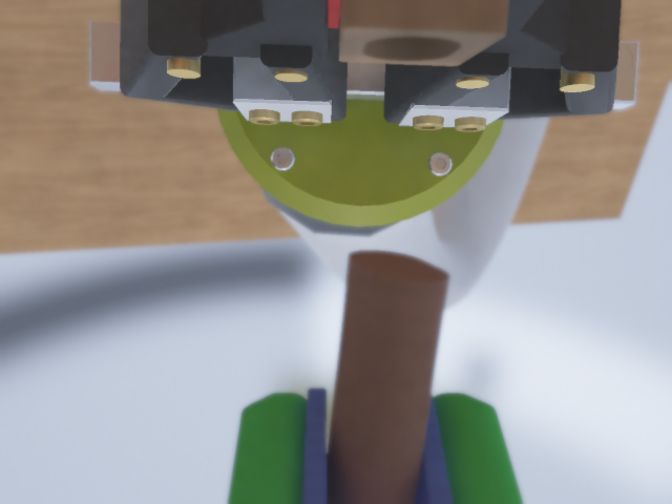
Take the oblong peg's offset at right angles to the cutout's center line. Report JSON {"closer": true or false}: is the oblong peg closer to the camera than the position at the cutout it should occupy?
{"closer": true}
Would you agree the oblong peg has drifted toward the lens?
Yes
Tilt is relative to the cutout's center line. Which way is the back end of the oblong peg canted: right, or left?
It's canted left.
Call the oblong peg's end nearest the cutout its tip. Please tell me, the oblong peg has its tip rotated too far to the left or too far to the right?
Too far to the right.
